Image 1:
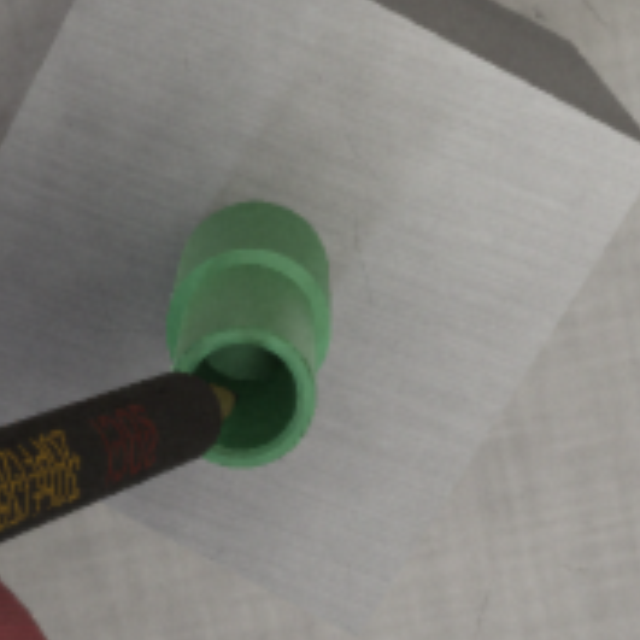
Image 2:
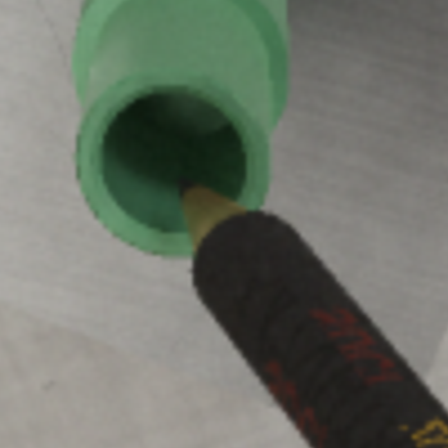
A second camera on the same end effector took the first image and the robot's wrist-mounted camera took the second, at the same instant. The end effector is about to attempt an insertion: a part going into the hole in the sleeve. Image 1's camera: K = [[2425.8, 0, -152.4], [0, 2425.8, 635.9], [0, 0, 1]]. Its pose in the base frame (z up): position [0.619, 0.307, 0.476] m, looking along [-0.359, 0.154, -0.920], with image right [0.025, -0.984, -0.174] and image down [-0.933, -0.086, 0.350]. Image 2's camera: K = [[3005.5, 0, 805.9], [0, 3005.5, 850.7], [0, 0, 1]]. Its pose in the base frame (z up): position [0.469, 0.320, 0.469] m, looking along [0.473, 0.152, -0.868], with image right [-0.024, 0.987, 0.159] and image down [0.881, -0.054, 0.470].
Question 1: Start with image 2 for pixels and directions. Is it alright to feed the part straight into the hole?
No. Swing the part's rear end 18 degrees left and 4 degrees closer to the camera, pivoting on its leading end. Then push it straight in.

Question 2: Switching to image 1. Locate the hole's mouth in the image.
(241, 398)

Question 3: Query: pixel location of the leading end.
(235, 395)

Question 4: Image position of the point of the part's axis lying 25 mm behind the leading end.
(162, 423)

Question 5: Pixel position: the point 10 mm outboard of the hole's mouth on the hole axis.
(239, 421)

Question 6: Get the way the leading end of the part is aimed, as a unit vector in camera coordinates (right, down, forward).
[0.45, -0.20, 0.87]

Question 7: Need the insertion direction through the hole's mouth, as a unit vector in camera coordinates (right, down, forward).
[0.17, -0.35, 0.92]

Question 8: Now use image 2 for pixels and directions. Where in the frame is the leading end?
(182, 182)

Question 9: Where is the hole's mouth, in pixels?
(173, 165)

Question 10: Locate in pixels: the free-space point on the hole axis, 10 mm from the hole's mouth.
(170, 196)

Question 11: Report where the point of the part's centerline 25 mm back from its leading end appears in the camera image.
(268, 291)

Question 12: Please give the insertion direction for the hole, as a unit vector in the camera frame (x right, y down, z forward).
[-0.16, -0.47, 0.87]

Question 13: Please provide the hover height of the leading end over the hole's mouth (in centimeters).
0.23

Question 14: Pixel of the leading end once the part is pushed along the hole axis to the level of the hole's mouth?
(182, 175)

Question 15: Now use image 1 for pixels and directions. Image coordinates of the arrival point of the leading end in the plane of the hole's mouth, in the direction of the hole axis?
(235, 390)

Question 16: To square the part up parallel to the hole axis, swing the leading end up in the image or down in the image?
up

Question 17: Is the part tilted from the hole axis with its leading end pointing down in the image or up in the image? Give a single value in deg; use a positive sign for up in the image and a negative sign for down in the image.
-7
